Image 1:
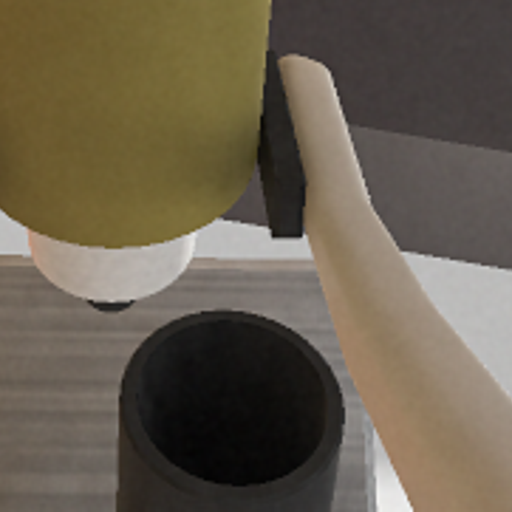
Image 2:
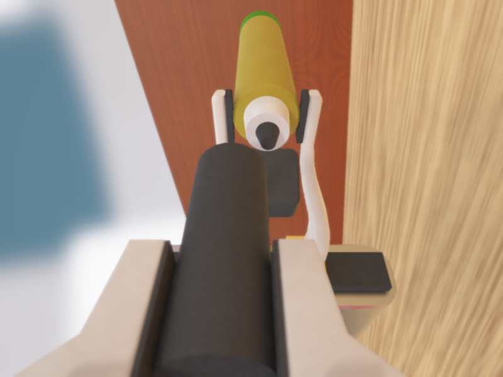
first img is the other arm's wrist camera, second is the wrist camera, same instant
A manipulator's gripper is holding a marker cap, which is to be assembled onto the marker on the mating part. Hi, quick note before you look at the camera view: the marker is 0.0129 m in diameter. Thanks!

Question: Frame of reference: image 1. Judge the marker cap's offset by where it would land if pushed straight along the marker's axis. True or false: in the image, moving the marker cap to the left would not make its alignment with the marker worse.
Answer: True
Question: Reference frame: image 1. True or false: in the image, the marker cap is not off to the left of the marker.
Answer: True
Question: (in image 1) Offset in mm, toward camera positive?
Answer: 2.1 mm
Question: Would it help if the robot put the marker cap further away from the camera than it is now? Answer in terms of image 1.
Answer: Yes
